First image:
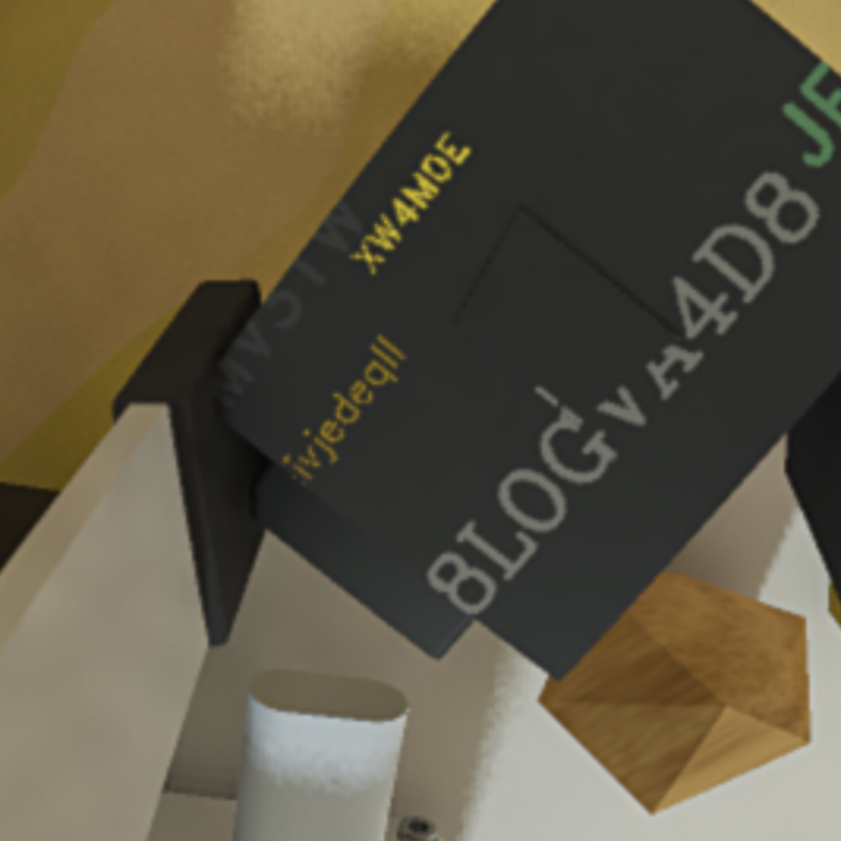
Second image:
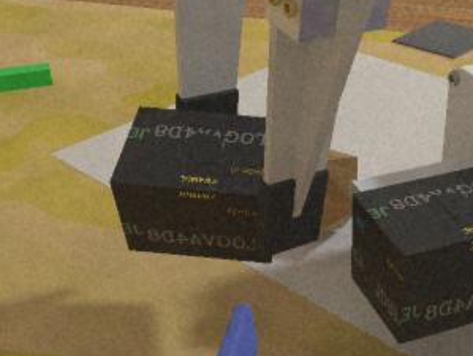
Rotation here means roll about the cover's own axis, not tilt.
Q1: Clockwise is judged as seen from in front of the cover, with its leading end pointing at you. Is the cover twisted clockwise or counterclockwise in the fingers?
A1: Counterclockwise
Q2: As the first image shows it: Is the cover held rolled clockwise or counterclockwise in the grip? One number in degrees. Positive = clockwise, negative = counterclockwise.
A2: +7
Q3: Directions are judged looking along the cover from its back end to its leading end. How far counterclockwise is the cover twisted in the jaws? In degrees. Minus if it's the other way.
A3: -7
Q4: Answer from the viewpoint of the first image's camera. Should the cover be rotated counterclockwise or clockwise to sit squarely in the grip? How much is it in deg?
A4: Counterclockwise, 7°
